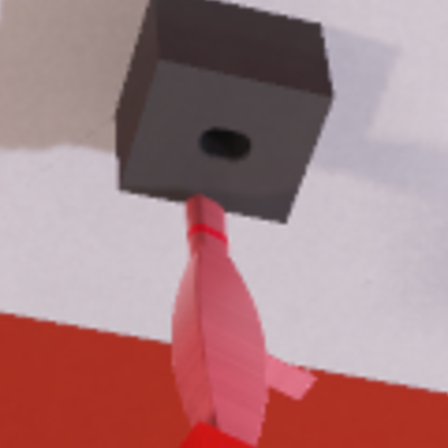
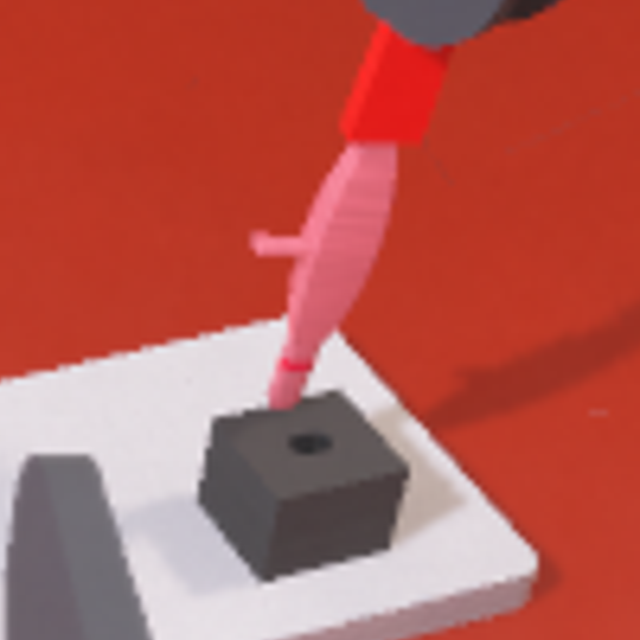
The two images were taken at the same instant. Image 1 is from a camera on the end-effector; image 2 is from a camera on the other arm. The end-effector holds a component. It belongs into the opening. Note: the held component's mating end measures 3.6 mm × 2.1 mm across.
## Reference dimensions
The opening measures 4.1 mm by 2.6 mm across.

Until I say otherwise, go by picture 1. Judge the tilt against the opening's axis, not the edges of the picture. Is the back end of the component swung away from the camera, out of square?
No

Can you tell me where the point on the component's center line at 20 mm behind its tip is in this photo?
[217, 339]

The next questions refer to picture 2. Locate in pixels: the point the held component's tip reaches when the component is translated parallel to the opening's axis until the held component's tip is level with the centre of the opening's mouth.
[280, 406]

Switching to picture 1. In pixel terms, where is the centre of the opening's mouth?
[225, 145]

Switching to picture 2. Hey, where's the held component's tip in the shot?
[280, 404]

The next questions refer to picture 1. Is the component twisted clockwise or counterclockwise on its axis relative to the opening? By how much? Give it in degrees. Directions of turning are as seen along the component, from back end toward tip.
16° clockwise

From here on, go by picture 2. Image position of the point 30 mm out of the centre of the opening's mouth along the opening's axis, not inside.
[369, 189]

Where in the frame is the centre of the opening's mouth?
[310, 443]

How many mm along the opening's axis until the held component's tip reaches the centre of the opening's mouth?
0.3 mm

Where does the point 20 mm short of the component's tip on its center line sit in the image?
[336, 253]

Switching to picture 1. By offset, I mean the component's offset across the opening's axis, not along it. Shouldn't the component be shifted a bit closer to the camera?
Yes

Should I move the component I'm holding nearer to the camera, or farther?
I should move it nearer.

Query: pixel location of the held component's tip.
[204, 204]

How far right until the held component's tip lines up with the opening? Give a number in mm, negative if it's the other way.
2.2

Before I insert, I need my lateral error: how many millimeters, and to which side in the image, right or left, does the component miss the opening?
2.2 mm, left

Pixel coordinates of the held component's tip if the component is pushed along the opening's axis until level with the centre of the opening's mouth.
[203, 202]

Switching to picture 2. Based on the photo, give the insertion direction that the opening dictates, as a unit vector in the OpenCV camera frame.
[-0.02, 0.76, 0.65]

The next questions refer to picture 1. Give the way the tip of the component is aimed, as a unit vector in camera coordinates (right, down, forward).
[-0.08, -0.63, 0.77]

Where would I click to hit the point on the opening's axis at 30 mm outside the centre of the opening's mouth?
[252, 393]
